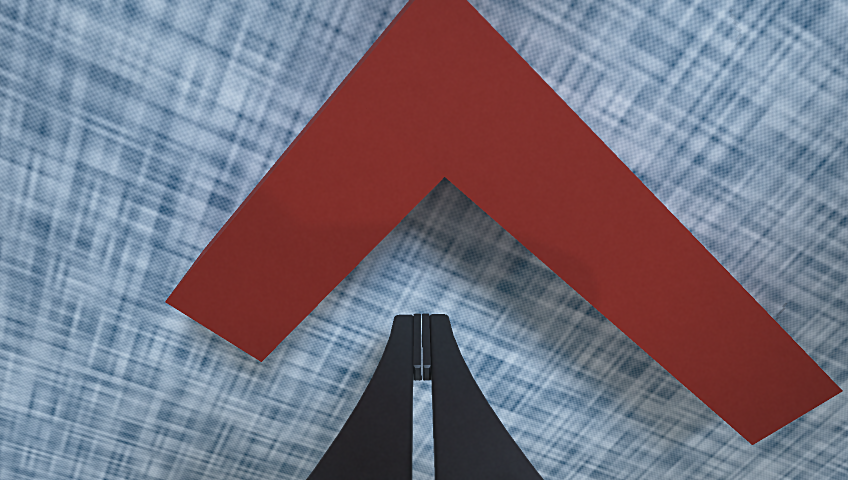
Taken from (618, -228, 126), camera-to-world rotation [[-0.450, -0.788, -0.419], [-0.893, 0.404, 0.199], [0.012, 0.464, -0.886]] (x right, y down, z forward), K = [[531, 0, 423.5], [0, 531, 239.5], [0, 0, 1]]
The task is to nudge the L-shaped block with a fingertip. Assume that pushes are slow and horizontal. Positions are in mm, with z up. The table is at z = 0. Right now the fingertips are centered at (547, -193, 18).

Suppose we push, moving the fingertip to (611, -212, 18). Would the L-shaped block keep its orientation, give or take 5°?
No

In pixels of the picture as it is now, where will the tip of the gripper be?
(357, 39)

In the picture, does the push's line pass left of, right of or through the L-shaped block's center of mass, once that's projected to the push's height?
Left of it
